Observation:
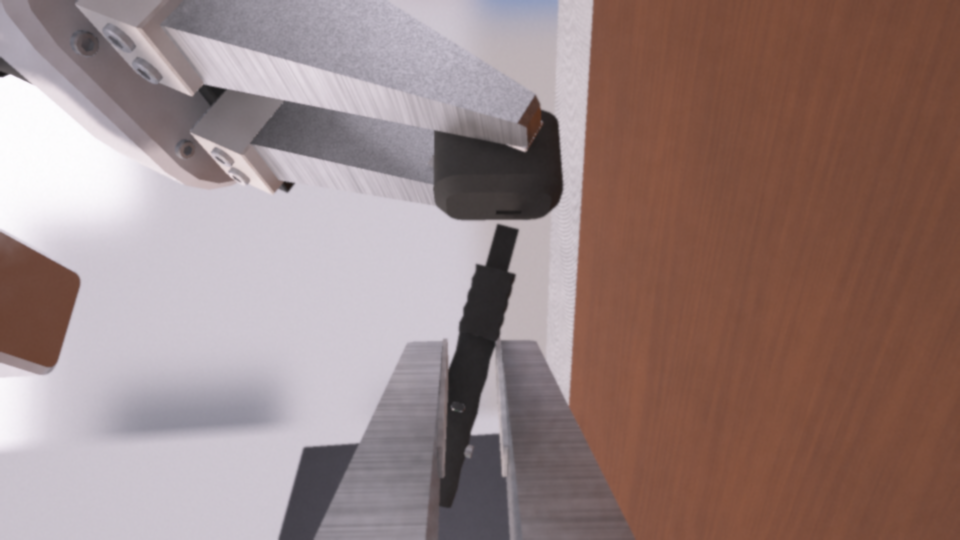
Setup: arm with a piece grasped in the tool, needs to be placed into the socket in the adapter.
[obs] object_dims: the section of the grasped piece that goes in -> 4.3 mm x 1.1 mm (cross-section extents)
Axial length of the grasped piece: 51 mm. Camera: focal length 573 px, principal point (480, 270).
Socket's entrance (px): (508, 212)
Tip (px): (508, 227)
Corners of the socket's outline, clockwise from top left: (496, 210), (521, 210), (521, 214), (495, 214)
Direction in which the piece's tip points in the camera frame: [0.26, -0.94, 0.23]
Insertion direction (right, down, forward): [-0.02, -0.93, 0.36]
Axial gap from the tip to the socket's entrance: 0.23 cm
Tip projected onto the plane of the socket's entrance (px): (507, 216)
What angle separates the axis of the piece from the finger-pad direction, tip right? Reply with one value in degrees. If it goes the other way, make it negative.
+16
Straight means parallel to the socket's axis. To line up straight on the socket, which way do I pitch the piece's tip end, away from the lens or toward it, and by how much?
Away from the lens, 6°
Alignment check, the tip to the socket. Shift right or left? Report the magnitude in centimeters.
Right, 0.02 cm
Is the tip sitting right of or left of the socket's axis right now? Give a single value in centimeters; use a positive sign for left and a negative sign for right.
+0.02
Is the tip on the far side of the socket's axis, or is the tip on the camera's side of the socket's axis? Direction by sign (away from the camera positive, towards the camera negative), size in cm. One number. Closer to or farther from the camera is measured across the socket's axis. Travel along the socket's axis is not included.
+0.17
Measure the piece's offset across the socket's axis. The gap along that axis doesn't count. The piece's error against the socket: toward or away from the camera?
Away
